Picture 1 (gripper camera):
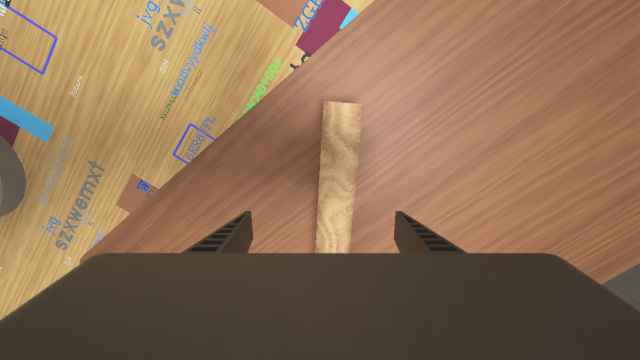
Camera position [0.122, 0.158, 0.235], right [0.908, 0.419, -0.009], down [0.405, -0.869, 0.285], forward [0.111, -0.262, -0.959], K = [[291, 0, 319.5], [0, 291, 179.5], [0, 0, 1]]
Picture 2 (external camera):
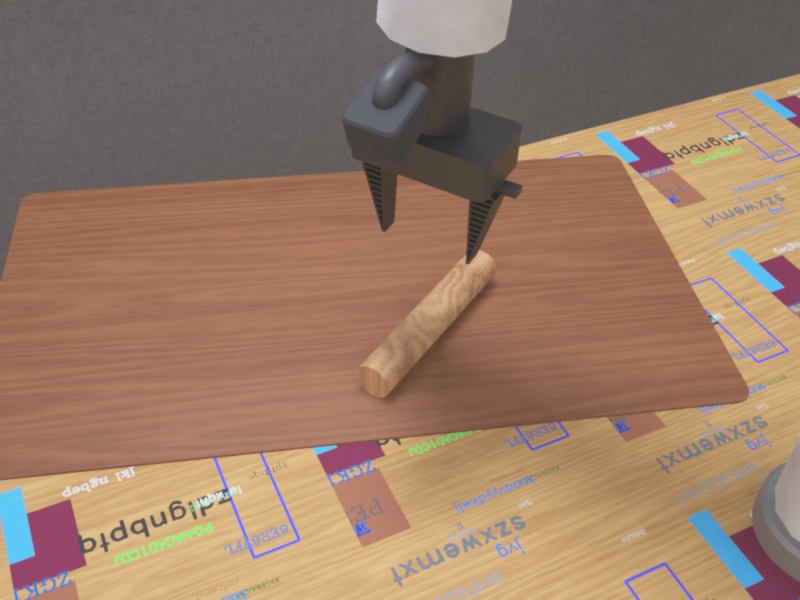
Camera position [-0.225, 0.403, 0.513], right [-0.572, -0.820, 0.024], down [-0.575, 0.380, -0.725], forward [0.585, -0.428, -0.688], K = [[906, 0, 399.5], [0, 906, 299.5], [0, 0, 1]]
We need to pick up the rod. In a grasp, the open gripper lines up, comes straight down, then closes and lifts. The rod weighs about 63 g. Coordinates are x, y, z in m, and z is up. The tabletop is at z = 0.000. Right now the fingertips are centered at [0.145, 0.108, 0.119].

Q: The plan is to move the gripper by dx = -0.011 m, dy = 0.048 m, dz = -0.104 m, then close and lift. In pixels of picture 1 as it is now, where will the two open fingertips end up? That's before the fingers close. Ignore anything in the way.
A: [294, 103] and [380, 102]

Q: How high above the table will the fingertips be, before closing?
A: 0.015 m

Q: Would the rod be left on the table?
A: No.
